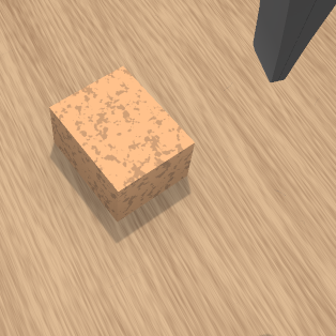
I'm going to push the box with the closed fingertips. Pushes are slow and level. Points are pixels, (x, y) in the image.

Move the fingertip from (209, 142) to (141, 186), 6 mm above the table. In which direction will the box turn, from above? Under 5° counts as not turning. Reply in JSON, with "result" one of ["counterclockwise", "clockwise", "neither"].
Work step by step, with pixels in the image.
In the image, it goes mostly left.
The center of mass is at (120, 142). Projected to the push's height, it's at (119, 153).
The push's line passes below the center of mass.
Pushing left, below the center of mass, turns it clockwise.
Answer: {"result": "clockwise"}
